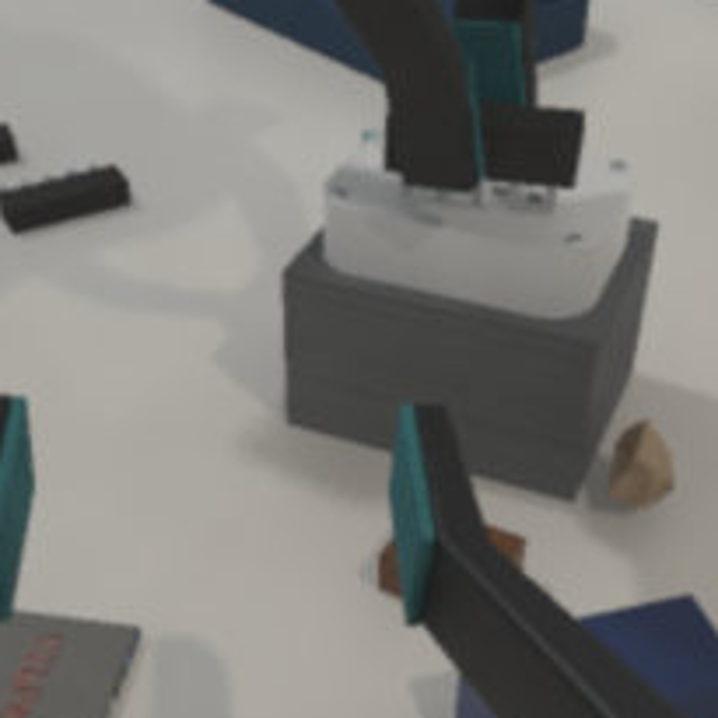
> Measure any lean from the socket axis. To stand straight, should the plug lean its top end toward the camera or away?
away

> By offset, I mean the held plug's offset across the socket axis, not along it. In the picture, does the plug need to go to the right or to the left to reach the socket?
It needs to go to the left.

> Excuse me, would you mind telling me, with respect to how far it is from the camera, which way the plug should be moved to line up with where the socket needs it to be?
Farther from the camera

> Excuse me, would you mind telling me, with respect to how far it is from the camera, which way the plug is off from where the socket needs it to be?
Too near the camera

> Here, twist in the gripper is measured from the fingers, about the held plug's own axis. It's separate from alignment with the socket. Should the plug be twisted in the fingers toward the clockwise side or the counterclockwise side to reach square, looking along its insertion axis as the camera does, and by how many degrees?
the clockwise side, 26 degrees

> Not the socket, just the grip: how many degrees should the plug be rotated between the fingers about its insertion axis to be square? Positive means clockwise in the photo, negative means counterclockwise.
26°

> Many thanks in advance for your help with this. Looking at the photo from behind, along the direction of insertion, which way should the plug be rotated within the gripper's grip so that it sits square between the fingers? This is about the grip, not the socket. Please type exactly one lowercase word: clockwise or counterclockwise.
clockwise

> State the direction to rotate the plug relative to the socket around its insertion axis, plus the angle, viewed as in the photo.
clockwise, 14°
